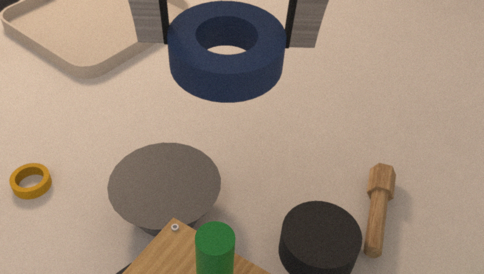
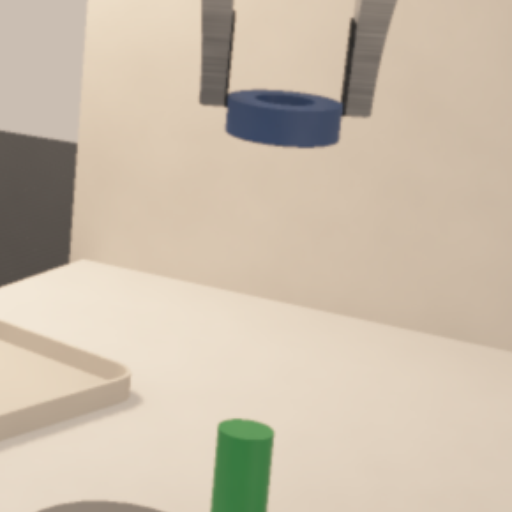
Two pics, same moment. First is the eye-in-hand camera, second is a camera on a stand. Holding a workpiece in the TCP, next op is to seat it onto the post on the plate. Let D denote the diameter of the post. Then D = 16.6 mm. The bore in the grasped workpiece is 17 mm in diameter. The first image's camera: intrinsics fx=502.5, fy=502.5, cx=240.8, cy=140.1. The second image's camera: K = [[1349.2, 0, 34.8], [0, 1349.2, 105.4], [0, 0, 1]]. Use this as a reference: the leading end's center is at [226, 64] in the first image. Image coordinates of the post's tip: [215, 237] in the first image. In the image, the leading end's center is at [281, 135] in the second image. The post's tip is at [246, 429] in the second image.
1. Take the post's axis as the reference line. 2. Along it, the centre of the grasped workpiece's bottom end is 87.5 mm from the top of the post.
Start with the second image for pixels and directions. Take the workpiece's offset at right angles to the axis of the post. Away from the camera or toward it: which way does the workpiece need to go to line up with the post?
toward

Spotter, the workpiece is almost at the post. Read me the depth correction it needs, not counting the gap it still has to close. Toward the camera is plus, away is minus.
+0.8 mm

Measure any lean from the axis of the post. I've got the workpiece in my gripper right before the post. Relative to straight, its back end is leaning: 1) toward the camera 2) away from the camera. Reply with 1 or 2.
1

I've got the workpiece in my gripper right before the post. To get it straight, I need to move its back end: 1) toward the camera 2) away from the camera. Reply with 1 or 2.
2
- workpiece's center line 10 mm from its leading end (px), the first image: [227, 35]
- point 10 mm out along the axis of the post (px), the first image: [215, 223]
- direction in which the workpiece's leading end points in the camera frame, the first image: [-0.04, 0.66, 0.75]
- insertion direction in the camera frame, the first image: [-0.04, 0.70, 0.71]
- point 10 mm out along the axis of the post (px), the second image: [248, 396]
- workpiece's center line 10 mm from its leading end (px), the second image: [284, 101]
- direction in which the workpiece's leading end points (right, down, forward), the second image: [-0.06, 0.98, 0.19]
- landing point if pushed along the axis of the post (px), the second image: [255, 429]
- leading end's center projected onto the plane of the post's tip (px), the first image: [221, 236]

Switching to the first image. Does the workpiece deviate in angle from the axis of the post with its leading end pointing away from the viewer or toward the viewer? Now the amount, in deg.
away, 3.1°

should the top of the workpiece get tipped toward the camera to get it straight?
no
